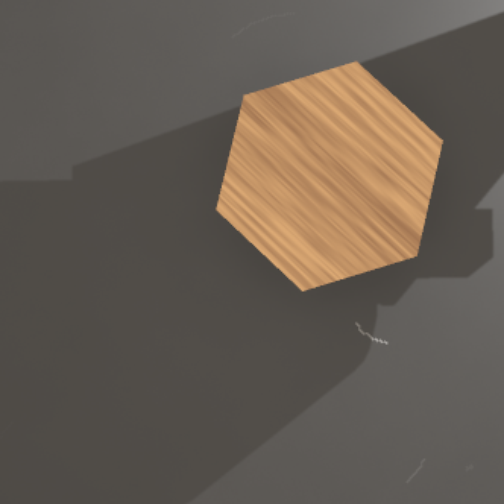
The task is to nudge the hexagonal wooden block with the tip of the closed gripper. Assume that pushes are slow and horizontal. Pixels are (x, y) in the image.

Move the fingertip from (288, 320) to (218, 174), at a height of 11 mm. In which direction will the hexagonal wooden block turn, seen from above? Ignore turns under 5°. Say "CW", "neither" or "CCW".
CW

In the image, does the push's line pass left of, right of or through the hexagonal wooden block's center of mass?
Left of it

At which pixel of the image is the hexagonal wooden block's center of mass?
(331, 178)

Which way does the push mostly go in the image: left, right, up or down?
up
